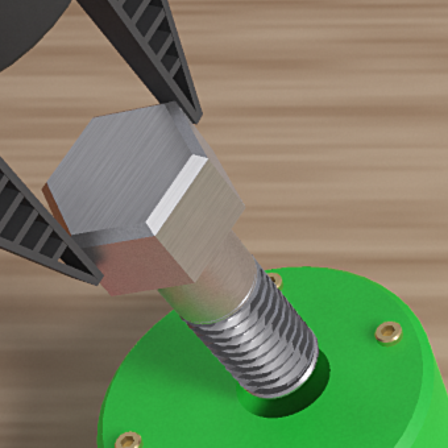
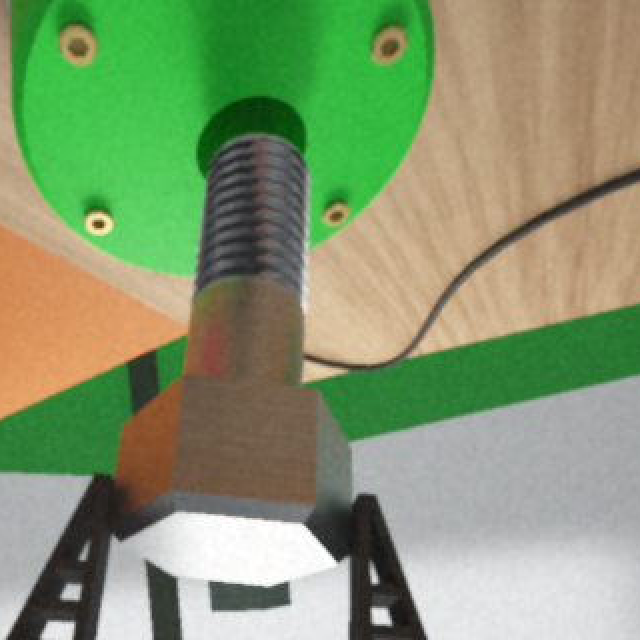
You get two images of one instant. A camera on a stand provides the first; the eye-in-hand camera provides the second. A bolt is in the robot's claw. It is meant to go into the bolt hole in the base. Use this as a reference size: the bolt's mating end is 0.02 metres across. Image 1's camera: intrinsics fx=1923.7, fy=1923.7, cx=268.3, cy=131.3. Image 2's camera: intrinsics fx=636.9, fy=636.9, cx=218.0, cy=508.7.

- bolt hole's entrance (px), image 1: (282, 379)
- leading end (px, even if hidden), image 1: (278, 360)
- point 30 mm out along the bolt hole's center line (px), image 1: (243, 288)
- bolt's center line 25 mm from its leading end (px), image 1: (230, 302)
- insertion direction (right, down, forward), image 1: [0.28, 0.71, 0.64]
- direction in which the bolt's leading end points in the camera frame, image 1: [0.41, 0.57, 0.72]
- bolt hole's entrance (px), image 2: (251, 150)
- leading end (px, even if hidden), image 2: (258, 177)
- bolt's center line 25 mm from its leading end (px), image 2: (250, 280)
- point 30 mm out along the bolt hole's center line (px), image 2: (276, 273)
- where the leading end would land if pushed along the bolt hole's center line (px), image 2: (253, 153)
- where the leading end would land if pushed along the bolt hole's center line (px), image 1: (286, 378)
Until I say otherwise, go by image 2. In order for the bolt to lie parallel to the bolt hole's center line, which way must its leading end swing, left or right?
left
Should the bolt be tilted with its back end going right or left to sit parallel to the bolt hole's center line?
right
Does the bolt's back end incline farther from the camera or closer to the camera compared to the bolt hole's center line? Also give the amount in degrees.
4 degrees closer
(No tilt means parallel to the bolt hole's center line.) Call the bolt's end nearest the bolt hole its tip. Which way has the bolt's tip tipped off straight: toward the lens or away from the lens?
Away from the lens, by 4°.
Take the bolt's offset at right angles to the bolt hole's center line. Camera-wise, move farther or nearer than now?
Nearer
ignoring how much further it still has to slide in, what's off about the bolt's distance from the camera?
it's too far
